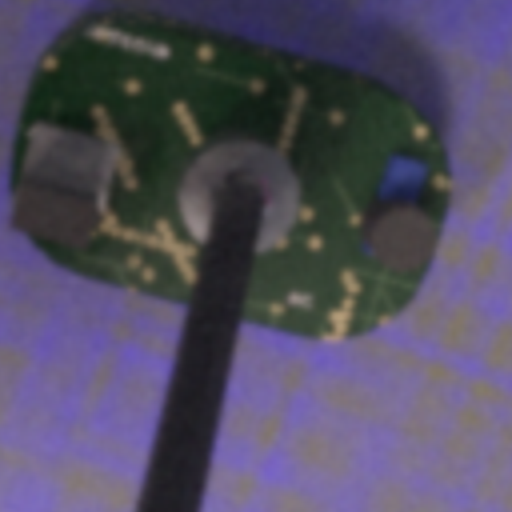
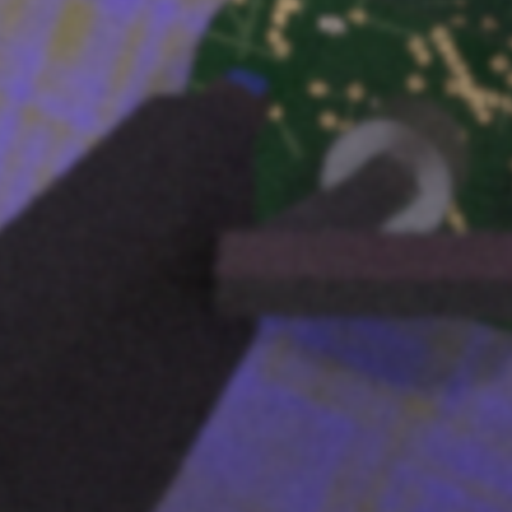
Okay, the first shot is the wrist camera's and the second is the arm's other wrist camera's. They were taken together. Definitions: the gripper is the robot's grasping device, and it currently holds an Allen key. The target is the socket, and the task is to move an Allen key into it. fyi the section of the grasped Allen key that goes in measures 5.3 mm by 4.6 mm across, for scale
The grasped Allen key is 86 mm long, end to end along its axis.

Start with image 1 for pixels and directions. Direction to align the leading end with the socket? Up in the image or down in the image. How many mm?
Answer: 0 mm
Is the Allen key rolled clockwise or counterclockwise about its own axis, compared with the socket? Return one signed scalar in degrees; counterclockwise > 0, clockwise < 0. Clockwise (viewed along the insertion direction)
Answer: 16
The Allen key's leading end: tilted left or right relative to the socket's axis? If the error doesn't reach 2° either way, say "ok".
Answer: Right
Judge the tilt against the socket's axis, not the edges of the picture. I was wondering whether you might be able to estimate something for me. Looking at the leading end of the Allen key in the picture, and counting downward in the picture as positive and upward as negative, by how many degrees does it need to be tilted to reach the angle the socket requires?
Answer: +18°
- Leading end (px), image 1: [241, 199]
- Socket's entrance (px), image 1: [240, 198]
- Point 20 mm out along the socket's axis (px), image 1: [261, 240]
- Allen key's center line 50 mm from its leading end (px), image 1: [170, 500]
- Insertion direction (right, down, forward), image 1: [-0.03, -0.19, 0.98]
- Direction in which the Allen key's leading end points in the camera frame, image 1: [0.17, -0.48, 0.86]
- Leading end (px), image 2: [383, 189]
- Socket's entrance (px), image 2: [386, 184]
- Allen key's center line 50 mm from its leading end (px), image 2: [329, 229]
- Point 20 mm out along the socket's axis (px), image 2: [319, 269]
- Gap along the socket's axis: 1 mm
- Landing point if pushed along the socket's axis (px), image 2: [386, 185]
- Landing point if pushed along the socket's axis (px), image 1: [240, 197]
